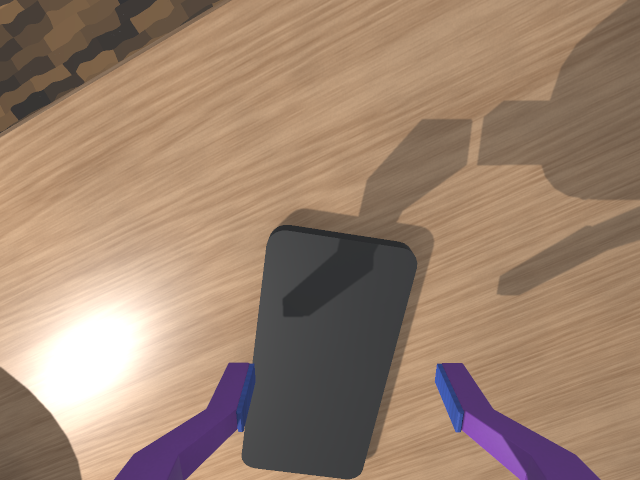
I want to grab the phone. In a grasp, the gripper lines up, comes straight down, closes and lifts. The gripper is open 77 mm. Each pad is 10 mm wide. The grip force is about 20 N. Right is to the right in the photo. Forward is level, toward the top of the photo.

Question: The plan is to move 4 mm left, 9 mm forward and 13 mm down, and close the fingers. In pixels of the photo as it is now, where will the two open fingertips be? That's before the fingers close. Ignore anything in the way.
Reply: (249, 336) and (419, 336)

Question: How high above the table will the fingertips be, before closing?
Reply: 18 mm

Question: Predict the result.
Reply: The fingers miss it, and close on air.
